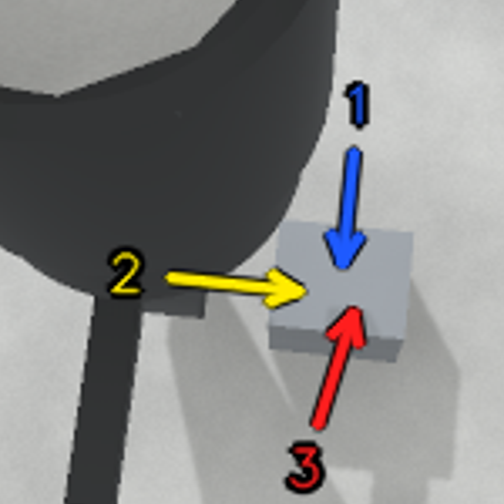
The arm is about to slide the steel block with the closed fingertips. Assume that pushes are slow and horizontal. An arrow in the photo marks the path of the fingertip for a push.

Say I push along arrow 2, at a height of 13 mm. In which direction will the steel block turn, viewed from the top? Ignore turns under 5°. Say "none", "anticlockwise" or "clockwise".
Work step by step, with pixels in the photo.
The push goes from (171, 277) to (298, 291).
In the photo, it goes mostly right.
The center of mass is at (339, 293).
The push's line passes through the center of mass.
Pushing right, through the center of mass, slides it with almost no turn.
Answer: none
